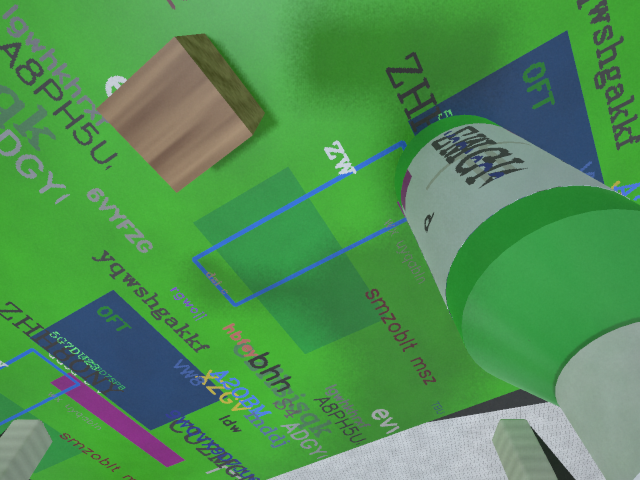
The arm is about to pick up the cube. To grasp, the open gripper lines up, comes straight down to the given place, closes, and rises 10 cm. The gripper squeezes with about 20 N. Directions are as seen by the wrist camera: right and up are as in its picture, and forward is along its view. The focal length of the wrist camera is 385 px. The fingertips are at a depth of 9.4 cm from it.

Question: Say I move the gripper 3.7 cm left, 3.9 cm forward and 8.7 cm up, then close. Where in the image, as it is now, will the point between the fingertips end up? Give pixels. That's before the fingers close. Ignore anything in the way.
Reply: [181, 122]

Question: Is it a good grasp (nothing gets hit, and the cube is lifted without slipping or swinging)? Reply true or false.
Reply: true
